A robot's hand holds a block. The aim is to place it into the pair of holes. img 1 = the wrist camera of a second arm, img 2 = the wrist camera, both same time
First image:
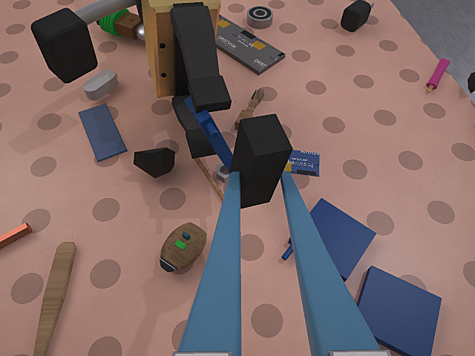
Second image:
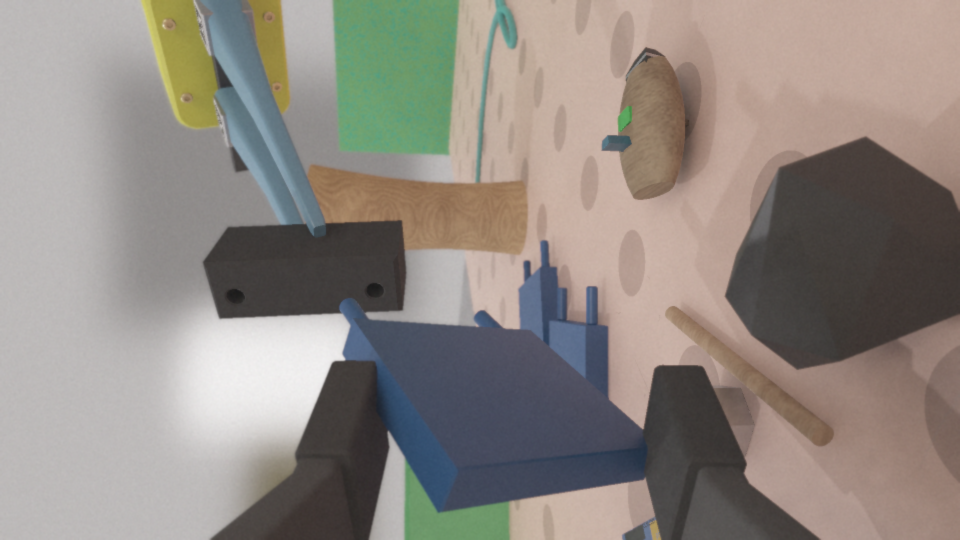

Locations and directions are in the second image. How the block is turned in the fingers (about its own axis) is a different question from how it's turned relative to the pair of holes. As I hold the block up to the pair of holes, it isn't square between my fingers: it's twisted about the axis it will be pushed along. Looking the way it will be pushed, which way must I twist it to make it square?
Counterclockwise

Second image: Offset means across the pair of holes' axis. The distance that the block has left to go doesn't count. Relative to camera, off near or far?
Near

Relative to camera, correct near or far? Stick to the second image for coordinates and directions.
Far

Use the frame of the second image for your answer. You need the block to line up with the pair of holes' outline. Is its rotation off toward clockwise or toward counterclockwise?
It's off toward clockwise.

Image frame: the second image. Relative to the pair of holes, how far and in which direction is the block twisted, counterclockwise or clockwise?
It's twisted 24° clockwise.

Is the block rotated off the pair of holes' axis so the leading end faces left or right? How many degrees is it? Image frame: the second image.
left, 25 deg

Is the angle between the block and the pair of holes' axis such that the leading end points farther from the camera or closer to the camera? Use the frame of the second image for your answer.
farther
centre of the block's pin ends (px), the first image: (228, 157)
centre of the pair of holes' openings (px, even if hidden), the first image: (251, 146)
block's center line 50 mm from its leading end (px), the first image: (208, 129)
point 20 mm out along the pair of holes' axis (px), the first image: (240, 121)
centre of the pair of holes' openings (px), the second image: (305, 294)
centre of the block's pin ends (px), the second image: (418, 310)
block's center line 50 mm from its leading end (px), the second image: (522, 427)
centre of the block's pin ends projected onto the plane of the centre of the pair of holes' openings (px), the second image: (420, 276)
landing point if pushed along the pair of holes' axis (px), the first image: (236, 178)

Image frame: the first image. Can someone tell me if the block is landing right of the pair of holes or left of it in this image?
It's landing left of it.

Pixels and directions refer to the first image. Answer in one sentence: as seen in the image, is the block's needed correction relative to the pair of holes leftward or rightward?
Its needed correction is rightward.
